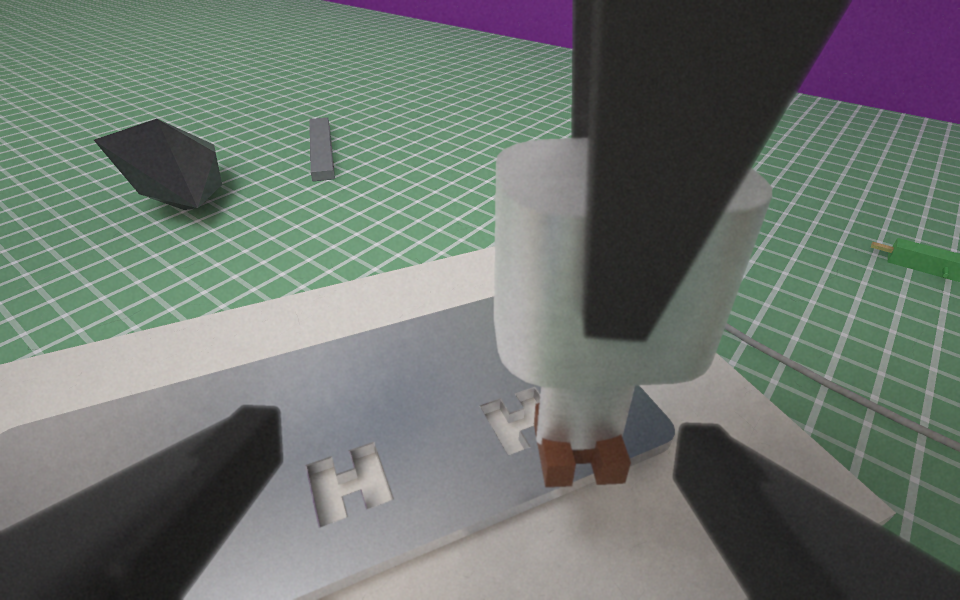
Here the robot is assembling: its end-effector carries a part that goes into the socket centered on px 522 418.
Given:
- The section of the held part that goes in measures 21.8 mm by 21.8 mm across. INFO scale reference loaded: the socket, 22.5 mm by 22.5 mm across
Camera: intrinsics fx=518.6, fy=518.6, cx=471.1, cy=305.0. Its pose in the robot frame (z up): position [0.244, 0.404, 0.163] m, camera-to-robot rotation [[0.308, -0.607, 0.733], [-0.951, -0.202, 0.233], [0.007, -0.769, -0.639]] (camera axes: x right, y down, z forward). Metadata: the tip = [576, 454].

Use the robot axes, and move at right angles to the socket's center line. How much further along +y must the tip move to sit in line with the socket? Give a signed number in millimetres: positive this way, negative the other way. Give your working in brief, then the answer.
Move right ≈ -18.5 mm, along [0.07, -1.00, 0.00]
Move to the far side ≈ 25.5 mm, along [1.00, 0.07, 0.00]
y: -18.5 × -1.0 + 25.5 × 0.07 = 20.3 mm
Final answer: 20.3
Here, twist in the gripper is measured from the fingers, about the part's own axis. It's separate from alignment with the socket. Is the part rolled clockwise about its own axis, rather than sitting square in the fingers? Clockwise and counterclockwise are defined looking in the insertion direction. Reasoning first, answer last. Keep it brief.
Across its tip, its midline runs from [540, 455] to [612, 452]
Square in the fingers, that would run from [540, 451] to [613, 456]
So it's rolled about 8° counterclockwise
Final answer: No
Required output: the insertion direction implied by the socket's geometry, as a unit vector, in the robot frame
[0.00, 0.00, -1.00]
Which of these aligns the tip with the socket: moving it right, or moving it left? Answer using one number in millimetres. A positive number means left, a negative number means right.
18.5
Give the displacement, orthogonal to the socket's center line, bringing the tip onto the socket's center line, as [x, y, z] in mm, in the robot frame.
[24.1, 20.3, 0.0]
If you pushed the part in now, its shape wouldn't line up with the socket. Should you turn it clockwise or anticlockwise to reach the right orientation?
Turn it anticlockwise.
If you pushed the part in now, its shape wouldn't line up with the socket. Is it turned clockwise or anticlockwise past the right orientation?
It's turned clockwise past it.
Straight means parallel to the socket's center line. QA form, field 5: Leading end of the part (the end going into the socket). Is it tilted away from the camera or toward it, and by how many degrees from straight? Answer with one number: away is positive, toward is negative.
-2°
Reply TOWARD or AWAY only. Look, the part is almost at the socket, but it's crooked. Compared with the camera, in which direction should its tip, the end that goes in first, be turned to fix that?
AWAY
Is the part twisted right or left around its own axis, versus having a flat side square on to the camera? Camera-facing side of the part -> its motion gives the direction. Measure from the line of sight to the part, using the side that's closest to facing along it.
Right
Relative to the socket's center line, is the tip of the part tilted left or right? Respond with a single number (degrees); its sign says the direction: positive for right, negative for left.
2
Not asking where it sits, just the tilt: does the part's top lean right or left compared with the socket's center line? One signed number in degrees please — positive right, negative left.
-2
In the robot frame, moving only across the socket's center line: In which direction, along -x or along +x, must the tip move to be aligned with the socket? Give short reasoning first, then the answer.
Move right ≈ -18.5 mm, along [0.07, -1.00, 0.00]
Move to the far side ≈ 25.5 mm, along [1.00, 0.07, 0.00]
x: -18.5 × 0.07 + 25.5 × 1.0 = 24.2 mm
Final answer: +x
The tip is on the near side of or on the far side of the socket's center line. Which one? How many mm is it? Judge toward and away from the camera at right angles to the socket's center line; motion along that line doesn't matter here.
25.5 mm to the near side
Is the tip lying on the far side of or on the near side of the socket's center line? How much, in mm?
25.5 mm to the near side
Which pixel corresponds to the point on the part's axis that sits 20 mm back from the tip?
[584, 406]
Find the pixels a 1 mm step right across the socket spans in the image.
2.8
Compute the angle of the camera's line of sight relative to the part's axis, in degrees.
38
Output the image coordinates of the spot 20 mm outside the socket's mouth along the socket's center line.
[526, 381]
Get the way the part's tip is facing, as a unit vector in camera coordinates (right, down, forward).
[0.01, 0.80, 0.60]
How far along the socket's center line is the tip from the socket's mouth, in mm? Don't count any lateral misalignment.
21.5 mm
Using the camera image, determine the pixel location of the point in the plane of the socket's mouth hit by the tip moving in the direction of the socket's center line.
[567, 494]
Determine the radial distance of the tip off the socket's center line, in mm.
31.6
